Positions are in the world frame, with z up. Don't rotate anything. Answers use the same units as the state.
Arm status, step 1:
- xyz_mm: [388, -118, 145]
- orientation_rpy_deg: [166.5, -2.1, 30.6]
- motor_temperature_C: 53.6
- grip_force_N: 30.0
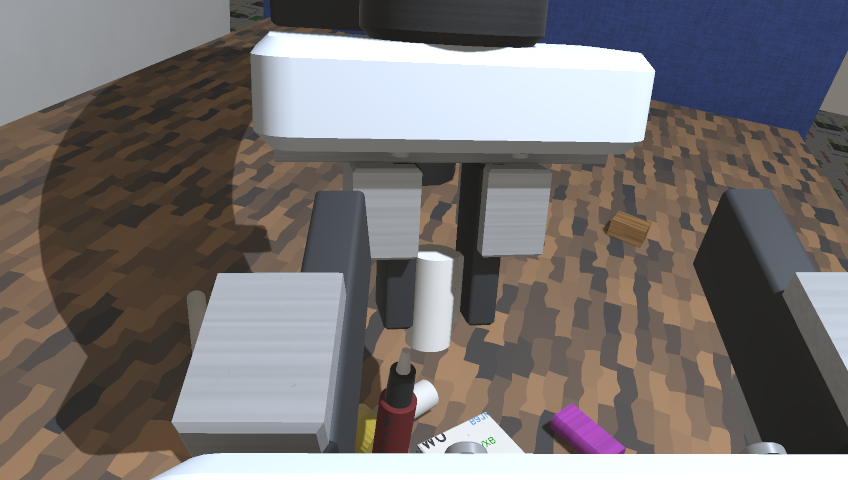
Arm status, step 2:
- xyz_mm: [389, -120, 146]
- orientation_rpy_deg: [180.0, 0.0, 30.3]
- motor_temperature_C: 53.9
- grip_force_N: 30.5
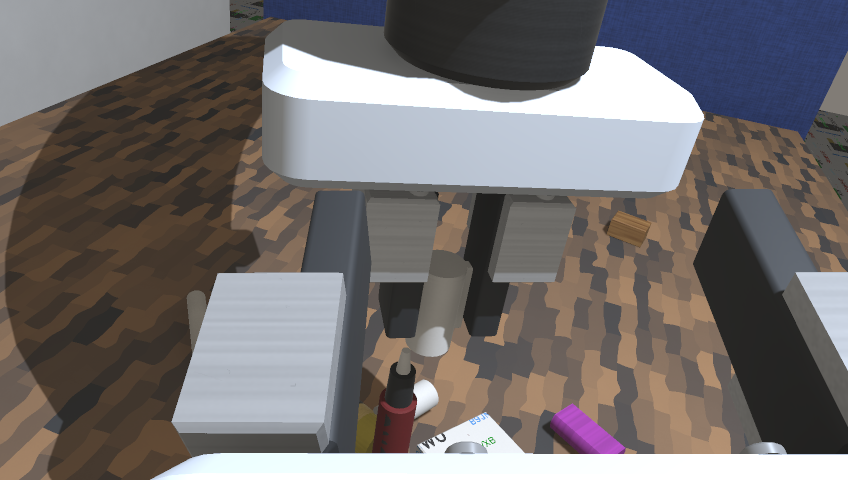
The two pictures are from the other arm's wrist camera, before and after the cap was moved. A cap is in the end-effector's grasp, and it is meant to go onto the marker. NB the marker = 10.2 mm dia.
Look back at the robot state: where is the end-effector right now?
[389, -120, 146]
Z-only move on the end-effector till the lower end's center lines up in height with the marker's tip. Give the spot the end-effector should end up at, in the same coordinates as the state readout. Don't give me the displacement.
[389, -120, 139]
